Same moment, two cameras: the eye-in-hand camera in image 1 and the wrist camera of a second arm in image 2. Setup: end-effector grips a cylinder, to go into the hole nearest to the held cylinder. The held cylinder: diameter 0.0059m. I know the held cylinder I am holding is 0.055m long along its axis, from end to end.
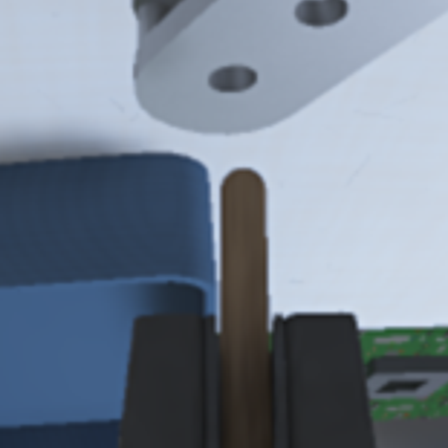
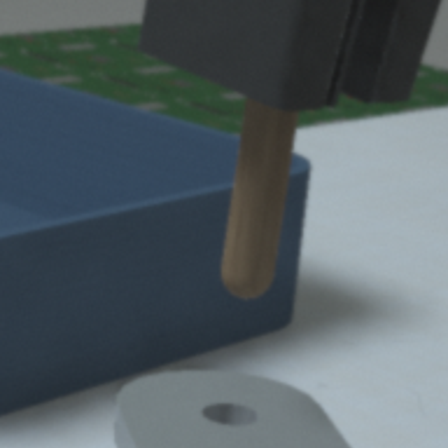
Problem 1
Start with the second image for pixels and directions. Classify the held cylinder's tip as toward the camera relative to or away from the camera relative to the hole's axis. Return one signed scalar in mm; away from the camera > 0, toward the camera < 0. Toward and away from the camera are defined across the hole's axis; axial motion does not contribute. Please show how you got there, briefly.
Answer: The second image: tip at [244, 297], hole at [230, 414]
The first image: tip at [242, 170], hole at [232, 79]
Let g be the gap along the axis, d the offset away from the second image's camera, and s the offset to the right in the second image
s ≈ 0.1 mm
In the second image it looks 13.3 mm out along the axis: 0.93 g + 0.37 d = 13.3
In the first image it looks 0.2 mm across the axis (right is positive): -0.83 d - 0.56 s = 0.2
Solving: g = 14.4 mm, d = -0.3 mm
Final answer: -0.3
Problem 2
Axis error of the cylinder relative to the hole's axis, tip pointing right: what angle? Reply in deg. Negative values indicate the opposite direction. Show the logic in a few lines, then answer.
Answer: Tip at [244, 297]
20 mm back along its center line: [270, 116]
If it were straight, that would be at [263, 117]
The difference has a component of 7.5 px right
At about 9.26 px/mm, that's 7.5 / 9.26 = 0.8 mm
Its tail end leans asin(0.8 / 20) = 2° that way, so its tip points left
Final answer: -2
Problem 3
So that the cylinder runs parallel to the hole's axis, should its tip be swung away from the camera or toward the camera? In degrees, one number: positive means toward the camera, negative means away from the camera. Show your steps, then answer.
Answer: Tip at [244, 297]
20 mm back along its center line: [270, 116]
If it were straight, that would be at [263, 117]
The difference has a component of 2.1 px away from the camera
At about 2.02 px/mm, that's 2.1 / 2.02 = 1.0 mm
Its tail end leans asin(1.0 / 20) = 3° that way, so its tip points toward the camera
Final answer: -3
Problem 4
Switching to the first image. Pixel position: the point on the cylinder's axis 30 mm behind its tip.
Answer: [246, 399]
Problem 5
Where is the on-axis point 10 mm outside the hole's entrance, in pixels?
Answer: [238, 142]
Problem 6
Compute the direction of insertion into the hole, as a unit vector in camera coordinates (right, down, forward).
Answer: [-0.08, -0.96, 0.27]
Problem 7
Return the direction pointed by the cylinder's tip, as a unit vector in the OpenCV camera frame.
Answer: [-0.02, -0.96, 0.28]
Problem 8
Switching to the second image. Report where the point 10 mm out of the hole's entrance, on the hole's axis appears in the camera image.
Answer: [239, 333]
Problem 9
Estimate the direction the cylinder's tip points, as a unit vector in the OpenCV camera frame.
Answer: [-0.11, 0.89, 0.44]
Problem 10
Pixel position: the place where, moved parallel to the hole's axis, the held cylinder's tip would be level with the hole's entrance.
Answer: [231, 415]
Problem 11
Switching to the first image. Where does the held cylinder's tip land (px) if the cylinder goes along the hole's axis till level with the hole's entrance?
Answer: [234, 77]
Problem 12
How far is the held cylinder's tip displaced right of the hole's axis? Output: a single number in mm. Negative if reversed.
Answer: 0.2
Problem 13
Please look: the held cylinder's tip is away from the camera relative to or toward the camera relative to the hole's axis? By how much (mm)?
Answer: Toward, 0.3 mm
